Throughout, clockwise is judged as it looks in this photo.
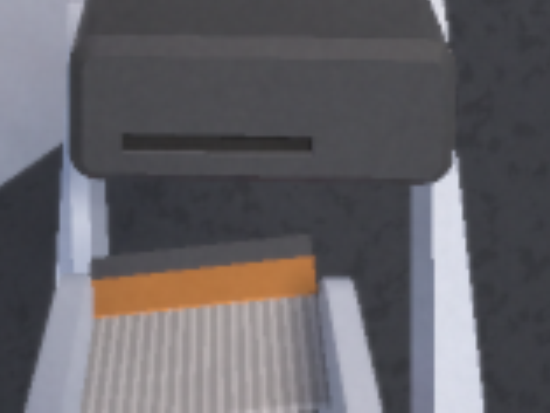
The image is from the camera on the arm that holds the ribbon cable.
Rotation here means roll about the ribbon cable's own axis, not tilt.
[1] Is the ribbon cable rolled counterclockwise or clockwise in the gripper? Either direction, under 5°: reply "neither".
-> Counterclockwise

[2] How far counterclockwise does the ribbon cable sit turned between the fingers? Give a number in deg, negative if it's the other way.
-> +7

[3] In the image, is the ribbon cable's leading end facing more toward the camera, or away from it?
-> Away
